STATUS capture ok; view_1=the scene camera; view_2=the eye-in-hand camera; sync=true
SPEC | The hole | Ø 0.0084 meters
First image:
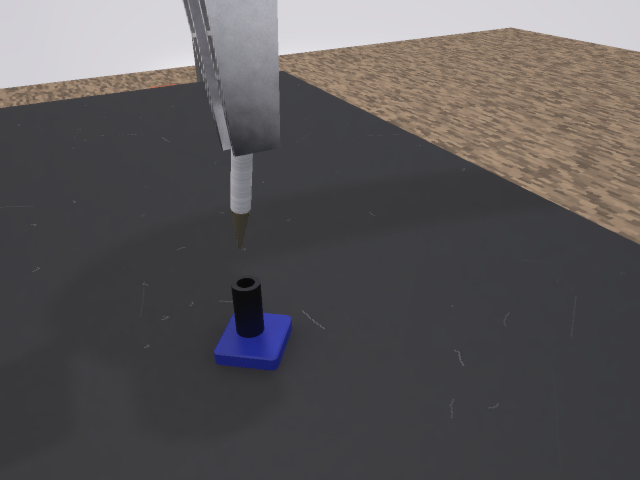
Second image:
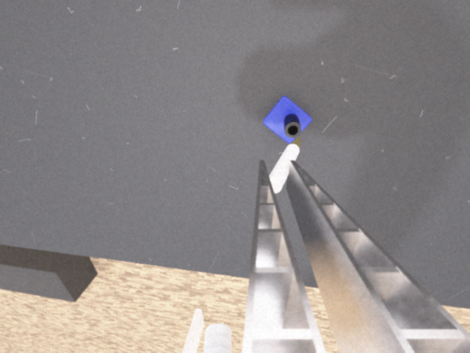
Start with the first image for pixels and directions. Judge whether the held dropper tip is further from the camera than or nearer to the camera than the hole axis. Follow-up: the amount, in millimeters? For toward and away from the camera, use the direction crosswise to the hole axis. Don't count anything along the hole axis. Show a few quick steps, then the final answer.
The first image: tip at [239, 247], hole at [245, 282]
The second image: tip at [299, 137], hole at [292, 130]
Let g be the gap along the axis, d the offset away from the first image's camera, and s the offset to the right in the first image
s ≈ -1.0 mm
In the first image it looks 15.9 mm out along the axis: 0.84 g + 0.54 d = 15.9
In the second image it looks 3.6 mm across the axis (right is positive): 0.85 d - 0.53 s = 3.6
Solving: g = 16.6 mm, d = 3.6 mm
=> further, 3.6 mm
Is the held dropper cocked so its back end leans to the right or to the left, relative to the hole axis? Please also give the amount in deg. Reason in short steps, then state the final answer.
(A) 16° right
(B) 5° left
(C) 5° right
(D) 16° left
Tip at [239, 247]
30 mm back along its center line: [241, 195]
If it were straight, that would be at [233, 186]
The difference has a component of 6.4 px to the right
At about 2.4 px/mm, that's 6.4 / 2.4 = 2.7 mm
Its back end leans asin(2.7 / 30) = 5° that way, so its tip points to the left
=> C
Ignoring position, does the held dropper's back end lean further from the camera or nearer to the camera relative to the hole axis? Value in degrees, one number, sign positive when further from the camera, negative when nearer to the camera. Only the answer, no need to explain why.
-14
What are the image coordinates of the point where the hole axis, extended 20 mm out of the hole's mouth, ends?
[241, 244]
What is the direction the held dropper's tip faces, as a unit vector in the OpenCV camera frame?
[-0.11, 0.74, 0.67]
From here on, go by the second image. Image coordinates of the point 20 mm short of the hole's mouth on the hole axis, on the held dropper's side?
[294, 139]
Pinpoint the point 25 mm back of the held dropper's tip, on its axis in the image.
[292, 151]
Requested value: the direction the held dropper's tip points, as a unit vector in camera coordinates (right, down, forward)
[0.41, -0.48, 0.77]
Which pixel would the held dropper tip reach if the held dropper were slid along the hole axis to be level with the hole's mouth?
[297, 130]
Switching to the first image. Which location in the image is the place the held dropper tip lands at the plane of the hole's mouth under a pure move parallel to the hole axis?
[243, 278]
